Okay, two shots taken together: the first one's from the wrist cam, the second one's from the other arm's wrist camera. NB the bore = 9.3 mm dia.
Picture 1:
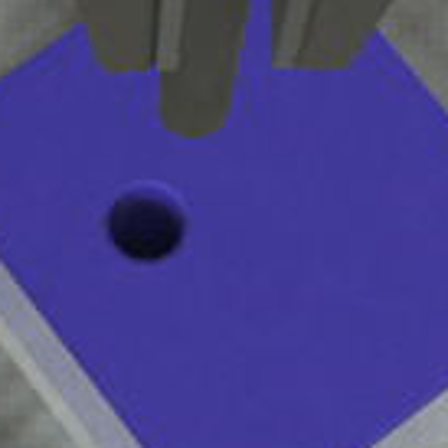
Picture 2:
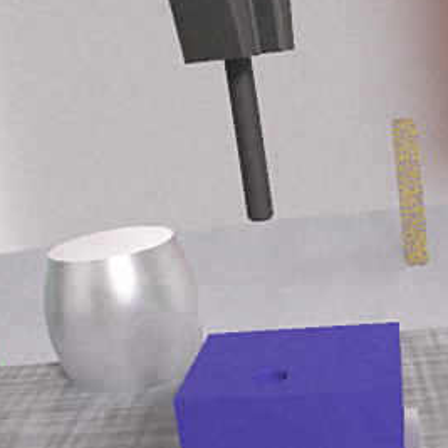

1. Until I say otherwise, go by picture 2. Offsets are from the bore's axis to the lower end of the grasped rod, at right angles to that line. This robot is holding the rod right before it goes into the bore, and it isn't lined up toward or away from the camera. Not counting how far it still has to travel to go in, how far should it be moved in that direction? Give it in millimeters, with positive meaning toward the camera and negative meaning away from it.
+1.9 mm
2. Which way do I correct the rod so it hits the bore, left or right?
left
